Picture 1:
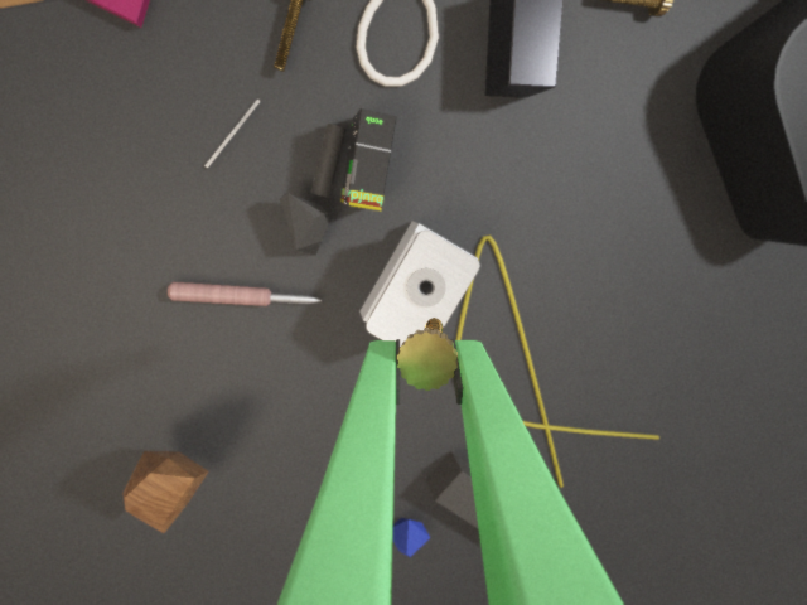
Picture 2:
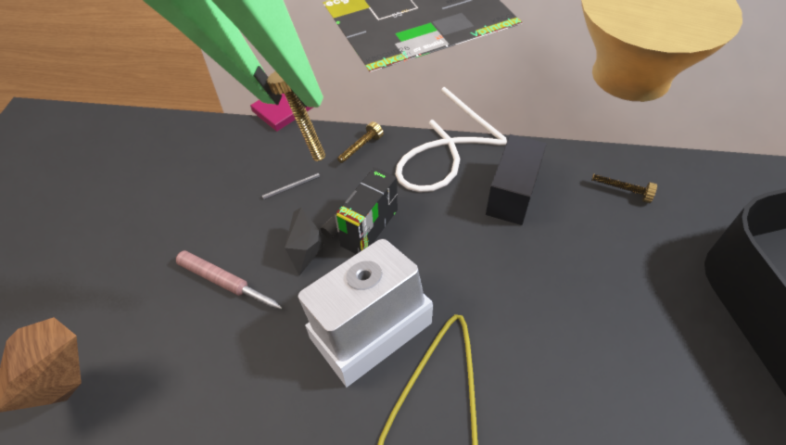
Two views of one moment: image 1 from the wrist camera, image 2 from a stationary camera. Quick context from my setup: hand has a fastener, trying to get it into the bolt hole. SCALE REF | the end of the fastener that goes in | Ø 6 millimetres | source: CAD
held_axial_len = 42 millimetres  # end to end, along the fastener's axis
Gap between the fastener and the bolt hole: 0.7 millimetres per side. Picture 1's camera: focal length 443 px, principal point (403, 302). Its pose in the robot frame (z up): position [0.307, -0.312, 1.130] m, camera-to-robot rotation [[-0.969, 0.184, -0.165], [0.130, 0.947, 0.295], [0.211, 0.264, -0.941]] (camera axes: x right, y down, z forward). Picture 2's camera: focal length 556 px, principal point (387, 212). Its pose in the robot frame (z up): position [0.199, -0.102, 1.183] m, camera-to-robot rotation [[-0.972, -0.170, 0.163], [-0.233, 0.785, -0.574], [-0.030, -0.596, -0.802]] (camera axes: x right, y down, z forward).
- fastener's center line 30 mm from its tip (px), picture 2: (294, 100)
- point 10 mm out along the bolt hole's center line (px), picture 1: (427, 290)
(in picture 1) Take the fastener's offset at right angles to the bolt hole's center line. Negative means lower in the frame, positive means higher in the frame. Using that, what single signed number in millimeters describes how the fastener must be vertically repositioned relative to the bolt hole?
+3.1 mm
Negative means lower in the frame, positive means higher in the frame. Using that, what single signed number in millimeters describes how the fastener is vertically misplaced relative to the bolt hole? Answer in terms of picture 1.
-3.1 mm
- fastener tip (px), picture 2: (319, 157)
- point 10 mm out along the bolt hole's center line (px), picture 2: (360, 262)
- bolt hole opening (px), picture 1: (426, 287)
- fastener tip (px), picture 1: (434, 326)
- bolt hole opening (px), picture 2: (363, 274)
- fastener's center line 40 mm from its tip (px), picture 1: (427, 359)
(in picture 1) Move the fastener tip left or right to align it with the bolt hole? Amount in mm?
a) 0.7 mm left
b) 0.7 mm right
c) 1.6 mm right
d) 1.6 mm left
c
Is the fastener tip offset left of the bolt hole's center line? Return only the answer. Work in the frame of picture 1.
yes
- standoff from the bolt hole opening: 83.8 mm
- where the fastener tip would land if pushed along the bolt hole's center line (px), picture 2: (358, 277)
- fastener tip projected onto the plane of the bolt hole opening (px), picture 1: (423, 293)
